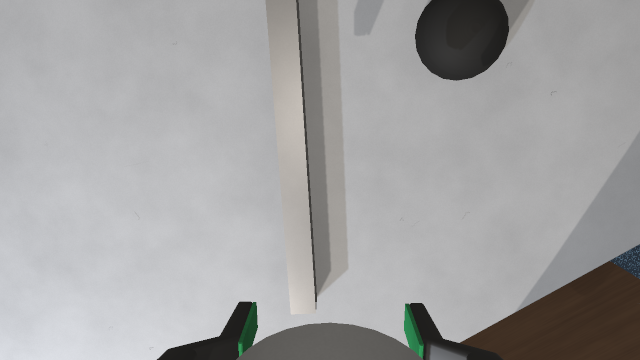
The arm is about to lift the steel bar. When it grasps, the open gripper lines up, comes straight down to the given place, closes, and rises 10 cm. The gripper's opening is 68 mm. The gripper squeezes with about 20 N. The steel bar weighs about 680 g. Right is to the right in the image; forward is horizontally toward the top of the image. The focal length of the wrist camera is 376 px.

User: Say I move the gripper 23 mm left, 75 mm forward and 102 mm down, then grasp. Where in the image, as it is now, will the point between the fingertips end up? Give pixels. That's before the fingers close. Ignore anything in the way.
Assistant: (297, 130)

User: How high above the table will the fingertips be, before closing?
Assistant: 9 mm

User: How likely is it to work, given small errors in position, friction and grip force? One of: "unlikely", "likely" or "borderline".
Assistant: likely

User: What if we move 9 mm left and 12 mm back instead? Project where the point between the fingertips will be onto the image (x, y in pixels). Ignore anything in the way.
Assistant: (312, 337)

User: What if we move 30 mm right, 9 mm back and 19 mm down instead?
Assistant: (388, 310)

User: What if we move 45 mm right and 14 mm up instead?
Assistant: (436, 335)

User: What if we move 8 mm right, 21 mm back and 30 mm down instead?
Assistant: (344, 317)

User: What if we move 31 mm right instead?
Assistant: (397, 316)

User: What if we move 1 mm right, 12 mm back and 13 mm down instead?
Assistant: (332, 321)

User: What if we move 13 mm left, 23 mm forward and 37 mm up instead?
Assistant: (295, 317)
